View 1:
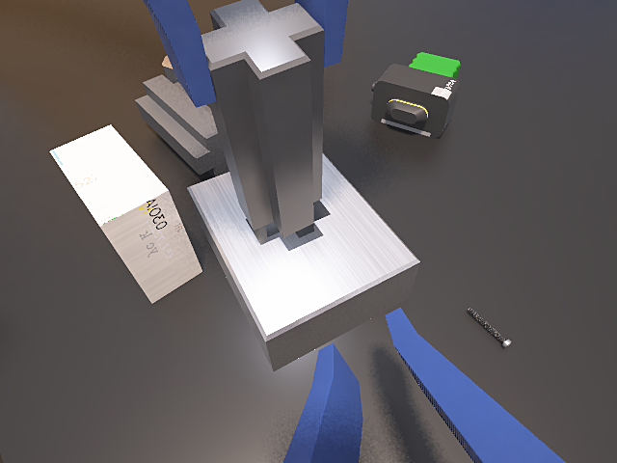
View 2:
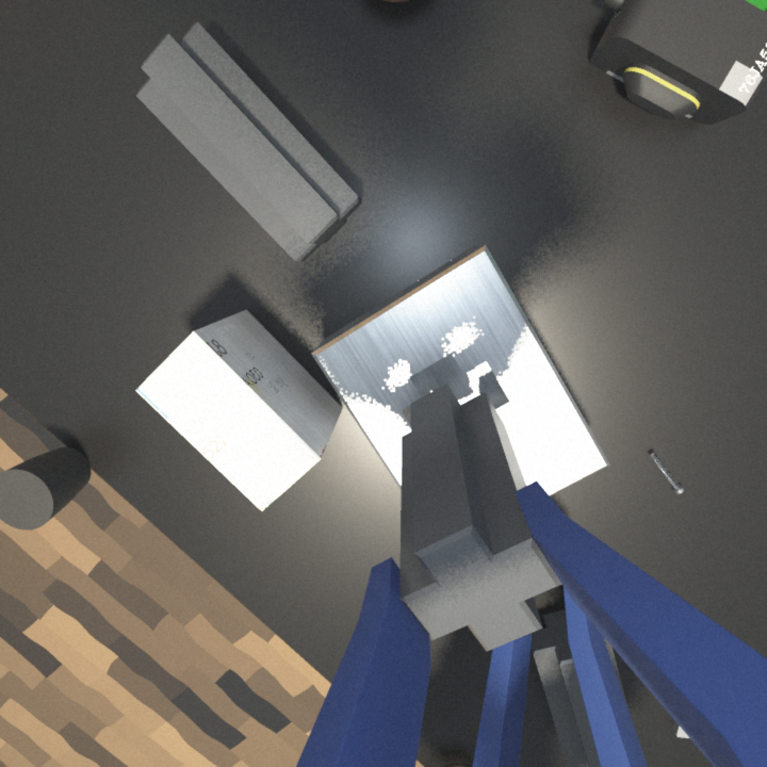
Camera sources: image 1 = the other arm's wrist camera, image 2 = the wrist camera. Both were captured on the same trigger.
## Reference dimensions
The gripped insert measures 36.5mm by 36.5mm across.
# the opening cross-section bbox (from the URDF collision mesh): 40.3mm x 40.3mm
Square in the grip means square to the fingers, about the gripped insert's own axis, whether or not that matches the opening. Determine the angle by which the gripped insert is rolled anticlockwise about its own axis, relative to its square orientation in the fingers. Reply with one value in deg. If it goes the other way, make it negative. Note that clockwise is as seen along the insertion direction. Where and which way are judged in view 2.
0
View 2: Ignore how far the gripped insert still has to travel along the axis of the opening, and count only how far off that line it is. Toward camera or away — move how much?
4 mm toward the camera.
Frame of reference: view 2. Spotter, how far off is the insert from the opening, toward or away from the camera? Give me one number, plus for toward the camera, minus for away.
-4 mm
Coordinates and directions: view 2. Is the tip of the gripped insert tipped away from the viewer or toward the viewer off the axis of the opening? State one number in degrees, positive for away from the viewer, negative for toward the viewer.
-8
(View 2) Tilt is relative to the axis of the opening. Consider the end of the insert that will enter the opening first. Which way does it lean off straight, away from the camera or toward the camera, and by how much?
Toward the camera, 8°
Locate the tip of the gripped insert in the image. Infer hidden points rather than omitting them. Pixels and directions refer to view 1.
(281, 203)
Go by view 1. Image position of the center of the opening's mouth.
(288, 216)
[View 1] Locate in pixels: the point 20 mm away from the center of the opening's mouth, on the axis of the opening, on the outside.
(285, 189)
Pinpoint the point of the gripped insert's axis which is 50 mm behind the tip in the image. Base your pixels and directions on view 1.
(270, 128)
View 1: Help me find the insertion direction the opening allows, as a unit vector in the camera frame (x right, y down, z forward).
[0.03, 0.63, 0.78]
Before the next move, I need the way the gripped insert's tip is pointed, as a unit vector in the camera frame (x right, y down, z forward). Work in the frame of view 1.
[0.02, 0.51, 0.86]
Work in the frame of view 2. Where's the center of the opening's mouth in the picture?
(455, 406)
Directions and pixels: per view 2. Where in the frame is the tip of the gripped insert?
(452, 429)
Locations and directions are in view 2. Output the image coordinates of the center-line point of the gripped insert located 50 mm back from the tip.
(464, 502)
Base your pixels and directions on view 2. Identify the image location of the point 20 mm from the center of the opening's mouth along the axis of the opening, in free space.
(459, 420)
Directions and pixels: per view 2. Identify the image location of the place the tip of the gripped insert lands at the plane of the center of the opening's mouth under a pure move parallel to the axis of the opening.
(450, 417)
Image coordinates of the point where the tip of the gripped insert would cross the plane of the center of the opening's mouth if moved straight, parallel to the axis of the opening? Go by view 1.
(283, 223)
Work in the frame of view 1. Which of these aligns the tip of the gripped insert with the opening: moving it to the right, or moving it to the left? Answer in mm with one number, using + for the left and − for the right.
-3
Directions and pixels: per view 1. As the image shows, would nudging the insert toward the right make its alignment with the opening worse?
No
